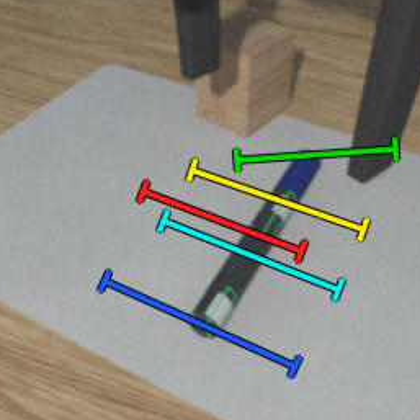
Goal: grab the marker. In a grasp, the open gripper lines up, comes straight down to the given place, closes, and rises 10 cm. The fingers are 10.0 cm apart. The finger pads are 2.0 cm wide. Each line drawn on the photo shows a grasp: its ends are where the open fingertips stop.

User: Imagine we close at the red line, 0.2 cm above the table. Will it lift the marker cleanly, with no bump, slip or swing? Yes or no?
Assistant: Yes
